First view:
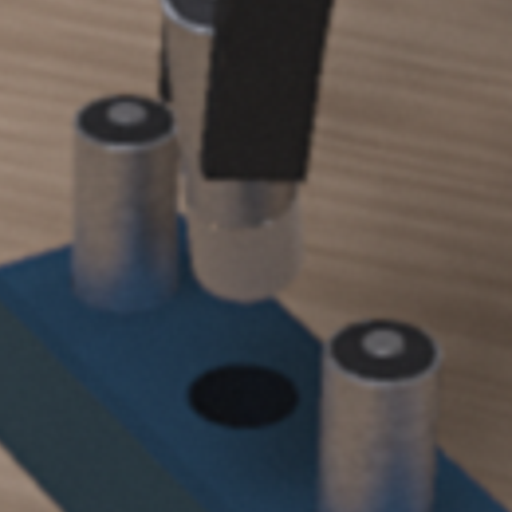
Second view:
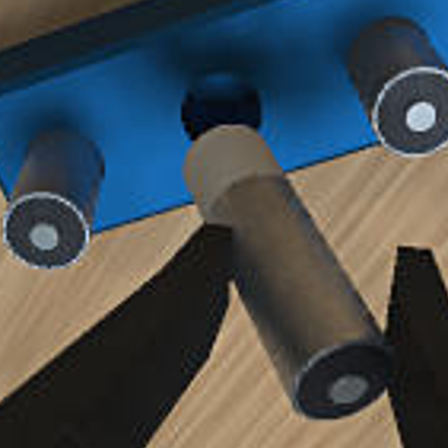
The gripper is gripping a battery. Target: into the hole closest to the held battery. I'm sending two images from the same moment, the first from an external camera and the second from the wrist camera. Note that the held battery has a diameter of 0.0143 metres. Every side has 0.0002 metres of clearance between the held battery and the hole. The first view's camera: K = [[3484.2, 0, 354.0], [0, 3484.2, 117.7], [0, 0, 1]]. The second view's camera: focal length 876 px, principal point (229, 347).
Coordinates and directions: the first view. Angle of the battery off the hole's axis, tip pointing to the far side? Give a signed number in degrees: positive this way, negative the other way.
+18
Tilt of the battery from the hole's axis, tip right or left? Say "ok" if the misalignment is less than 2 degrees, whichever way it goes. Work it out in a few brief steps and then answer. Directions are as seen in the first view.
Tip at (248, 258)
10 mm back along its center line: (243, 208)
If it were straight, that would be at (251, 192)
The difference has a component of 7.1 px left
At about 7.96 px/mm, that's 7.1 / 7.96 = 0.9 mm
Its back end leans asin(0.9 / 10) = 5° that way, so its tip points right
Answer: right
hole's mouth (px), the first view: (242, 396)
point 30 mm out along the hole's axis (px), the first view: (249, 201)
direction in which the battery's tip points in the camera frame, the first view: [0.04, 0.66, 0.75]
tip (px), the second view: (225, 162)
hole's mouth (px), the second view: (221, 114)
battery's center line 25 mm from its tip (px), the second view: (277, 258)
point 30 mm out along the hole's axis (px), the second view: (226, 187)
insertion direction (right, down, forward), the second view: [-0.03, -0.58, 0.81]
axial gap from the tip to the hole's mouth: 21.4 mm
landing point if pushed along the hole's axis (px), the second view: (221, 114)
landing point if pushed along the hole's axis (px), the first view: (244, 396)
